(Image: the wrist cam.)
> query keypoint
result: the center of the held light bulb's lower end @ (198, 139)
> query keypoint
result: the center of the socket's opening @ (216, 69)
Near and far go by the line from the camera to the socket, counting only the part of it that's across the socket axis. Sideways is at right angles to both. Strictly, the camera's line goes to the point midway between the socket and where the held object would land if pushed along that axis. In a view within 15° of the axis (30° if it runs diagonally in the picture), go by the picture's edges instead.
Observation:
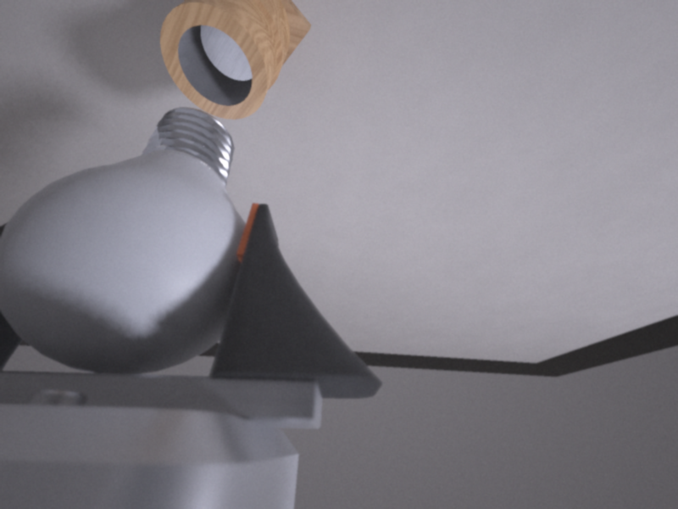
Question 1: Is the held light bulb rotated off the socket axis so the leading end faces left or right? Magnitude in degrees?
6 deg left
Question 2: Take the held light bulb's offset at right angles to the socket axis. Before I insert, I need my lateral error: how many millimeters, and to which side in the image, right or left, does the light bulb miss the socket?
7.3 mm, right
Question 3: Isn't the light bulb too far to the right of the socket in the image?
Yes
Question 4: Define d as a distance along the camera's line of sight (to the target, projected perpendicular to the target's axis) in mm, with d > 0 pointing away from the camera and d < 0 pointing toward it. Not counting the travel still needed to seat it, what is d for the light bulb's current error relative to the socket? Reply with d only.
12.6
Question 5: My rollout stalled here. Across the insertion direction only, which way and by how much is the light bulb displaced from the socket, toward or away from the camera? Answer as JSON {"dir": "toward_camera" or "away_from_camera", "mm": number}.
{"dir": "away_from_camera", "mm": 12.6}
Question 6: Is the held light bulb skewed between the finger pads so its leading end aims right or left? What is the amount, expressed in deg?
6 deg left
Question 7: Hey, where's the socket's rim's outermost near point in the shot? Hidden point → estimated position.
(234, 40)
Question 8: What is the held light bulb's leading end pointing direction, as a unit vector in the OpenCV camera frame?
[-0.09, -0.83, 0.55]
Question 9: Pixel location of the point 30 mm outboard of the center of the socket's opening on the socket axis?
(189, 106)
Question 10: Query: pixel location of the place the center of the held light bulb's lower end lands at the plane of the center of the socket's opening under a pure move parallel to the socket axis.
(218, 106)
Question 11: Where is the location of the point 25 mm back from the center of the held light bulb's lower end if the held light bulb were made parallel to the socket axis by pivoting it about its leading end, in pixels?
(173, 182)
